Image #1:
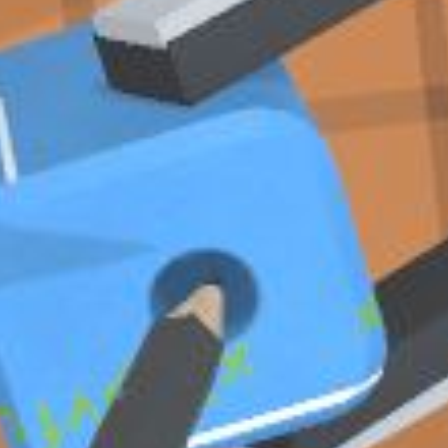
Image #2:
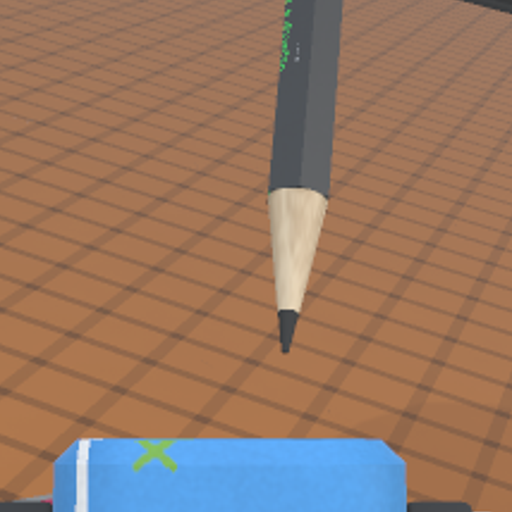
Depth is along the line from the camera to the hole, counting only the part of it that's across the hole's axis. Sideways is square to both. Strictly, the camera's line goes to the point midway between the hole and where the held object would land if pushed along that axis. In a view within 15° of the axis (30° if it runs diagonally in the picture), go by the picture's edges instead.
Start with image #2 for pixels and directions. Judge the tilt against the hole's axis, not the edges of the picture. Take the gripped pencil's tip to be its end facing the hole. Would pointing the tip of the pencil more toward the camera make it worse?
Yes
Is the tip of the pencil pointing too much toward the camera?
Yes
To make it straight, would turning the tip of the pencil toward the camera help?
No
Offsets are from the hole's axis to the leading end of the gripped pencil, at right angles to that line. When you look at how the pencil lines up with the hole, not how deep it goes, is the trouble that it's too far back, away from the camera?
No
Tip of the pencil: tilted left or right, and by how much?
Left by 5.4°
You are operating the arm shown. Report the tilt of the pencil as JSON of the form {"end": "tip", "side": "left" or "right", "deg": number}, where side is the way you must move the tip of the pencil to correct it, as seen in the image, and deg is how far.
{"end": "tip", "side": "right", "deg": 5.4}
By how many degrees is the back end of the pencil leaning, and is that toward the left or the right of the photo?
5.4°, toward the right.
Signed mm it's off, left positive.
-6.0 mm
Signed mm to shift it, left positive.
6.0 mm
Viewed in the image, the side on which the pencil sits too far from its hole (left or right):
Right
